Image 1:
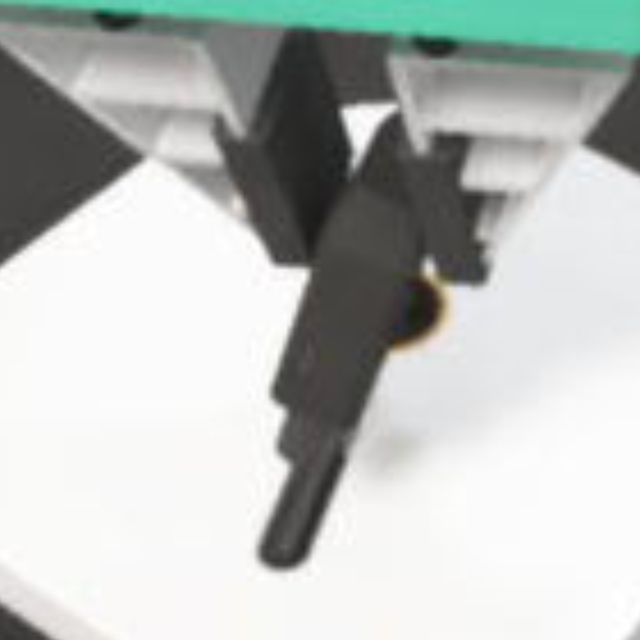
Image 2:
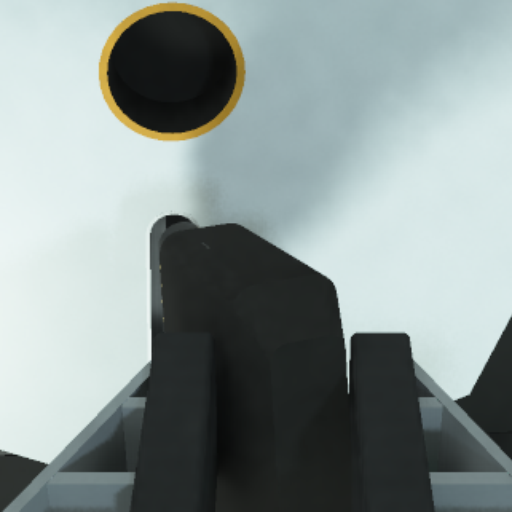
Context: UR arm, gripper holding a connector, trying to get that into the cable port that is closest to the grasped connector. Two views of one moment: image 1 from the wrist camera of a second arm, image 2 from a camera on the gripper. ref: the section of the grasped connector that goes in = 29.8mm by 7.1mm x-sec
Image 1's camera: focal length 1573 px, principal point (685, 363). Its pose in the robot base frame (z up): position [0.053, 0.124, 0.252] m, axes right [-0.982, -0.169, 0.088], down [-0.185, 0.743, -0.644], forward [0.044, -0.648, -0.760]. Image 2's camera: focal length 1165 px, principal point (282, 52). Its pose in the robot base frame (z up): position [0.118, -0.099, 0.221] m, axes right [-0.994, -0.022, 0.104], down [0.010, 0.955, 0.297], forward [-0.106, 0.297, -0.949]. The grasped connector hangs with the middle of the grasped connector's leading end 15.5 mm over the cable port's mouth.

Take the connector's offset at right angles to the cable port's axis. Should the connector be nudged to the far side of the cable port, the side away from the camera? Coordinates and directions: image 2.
Yes
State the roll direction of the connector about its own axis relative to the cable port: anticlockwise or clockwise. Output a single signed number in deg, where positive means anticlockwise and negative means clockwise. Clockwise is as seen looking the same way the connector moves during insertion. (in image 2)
+1.5
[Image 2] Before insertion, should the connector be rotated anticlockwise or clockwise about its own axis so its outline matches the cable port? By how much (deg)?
Clockwise, 1.5°
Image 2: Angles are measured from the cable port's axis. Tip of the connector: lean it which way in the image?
Right
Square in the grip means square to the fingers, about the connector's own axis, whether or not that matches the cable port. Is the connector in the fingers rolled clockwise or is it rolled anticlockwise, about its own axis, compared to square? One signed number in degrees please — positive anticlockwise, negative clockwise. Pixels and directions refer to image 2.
+3.4
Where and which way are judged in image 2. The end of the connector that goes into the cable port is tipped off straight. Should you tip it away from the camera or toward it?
toward
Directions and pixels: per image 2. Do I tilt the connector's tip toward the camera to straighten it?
Yes.
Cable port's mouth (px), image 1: (309, 487)
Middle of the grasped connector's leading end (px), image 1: (321, 400)
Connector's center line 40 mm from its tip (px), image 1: (400, 188)
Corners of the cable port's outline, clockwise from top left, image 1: (317, 408), (362, 417), (300, 573), (251, 563)
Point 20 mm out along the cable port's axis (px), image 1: (295, 405)
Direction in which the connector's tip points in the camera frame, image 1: [-0.39, 0.71, 0.59]
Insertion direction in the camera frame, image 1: [-0.09, 0.64, 0.76]
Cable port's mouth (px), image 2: (173, 300)
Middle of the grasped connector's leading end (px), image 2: (186, 321)
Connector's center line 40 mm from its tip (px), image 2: (293, 422)
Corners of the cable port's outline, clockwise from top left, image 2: (149, 215), (197, 214), (197, 380), (151, 382)
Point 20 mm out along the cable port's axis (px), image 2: (176, 370)
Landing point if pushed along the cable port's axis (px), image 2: (184, 271)
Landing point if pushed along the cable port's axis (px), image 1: (330, 463)
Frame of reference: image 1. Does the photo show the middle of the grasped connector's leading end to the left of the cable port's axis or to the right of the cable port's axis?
Right
